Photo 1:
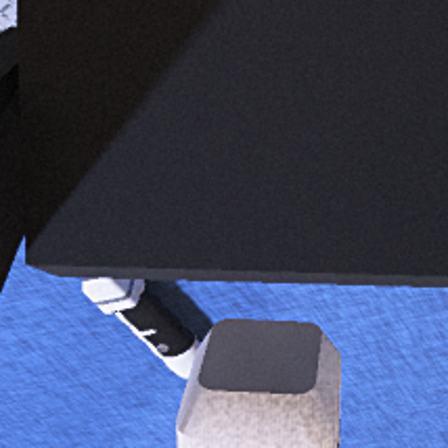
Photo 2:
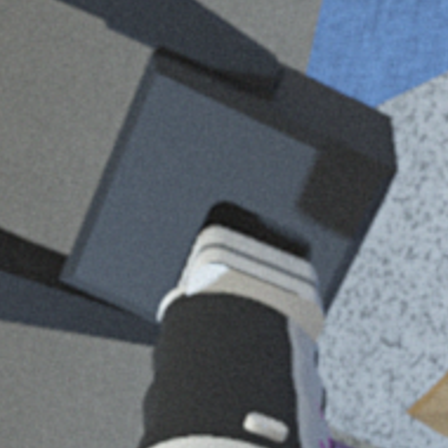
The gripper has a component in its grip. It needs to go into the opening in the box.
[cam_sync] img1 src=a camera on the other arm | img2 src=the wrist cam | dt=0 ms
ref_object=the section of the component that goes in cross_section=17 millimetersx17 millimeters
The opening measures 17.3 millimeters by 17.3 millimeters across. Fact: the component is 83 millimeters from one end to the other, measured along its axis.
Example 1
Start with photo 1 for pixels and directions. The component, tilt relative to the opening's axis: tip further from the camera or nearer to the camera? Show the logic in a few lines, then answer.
Tip at [262, 354]
10 mm back along its center line: [262, 430]
If it were straight, that would be at [261, 436]
The difference has a component of 5.5 px further from the camera
At about 5.43 px/mm, that's 5.5 / 5.43 = 1.0 mm
Its back end leans asin(1.0 / 10) = 6° that way, so its tip points nearer to the camera
Final answer: nearer
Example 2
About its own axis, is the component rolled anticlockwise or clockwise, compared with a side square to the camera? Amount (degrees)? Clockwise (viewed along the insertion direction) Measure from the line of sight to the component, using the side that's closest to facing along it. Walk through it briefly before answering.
Across its tip, its midline runs from [205, 351] to [319, 357]
Square to the camera, that would run from [204, 356] to [319, 352]
So it's rolled about 7° anticlockwise
Final answer: anticlockwise, 7 degrees
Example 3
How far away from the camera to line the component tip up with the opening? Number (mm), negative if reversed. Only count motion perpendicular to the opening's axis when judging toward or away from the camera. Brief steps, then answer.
Photo 1: tip at [262, 354], opening at [239, 176]
Photo 2: tip at [240, 292], opening at [244, 268]
Let g be the gap along the axis, d the offset away from photo 1's camera, and s the offset to the right in photo 1
s ≈ 2.6 mm
In photo 1 it looks 19.4 mm out along the axis: 0.93 g - 0.38 d = 19.4
In photo 2 it looks 0.7 mm across the axis (right is positive): 0.98 d + 0.17 s = 0.7
Solving: g = 21.0 mm, d = 0.3 mm
Final answer: -0.3
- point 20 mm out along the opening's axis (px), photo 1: [238, 347]
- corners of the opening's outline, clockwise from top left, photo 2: [215, 193], [319, 243], [272, 340], [170, 294]
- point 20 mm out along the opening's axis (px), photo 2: [230, 304]
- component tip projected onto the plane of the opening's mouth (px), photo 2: [254, 255]
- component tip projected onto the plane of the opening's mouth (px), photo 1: [263, 175]
